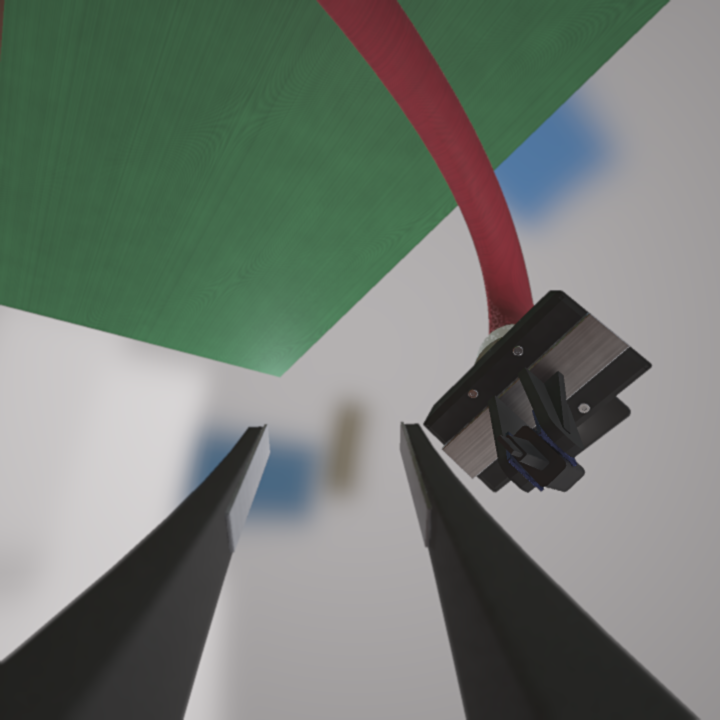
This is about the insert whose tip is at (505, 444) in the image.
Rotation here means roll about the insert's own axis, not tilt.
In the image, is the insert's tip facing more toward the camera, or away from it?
toward
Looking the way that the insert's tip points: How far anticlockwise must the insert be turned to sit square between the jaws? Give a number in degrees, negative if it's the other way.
+6
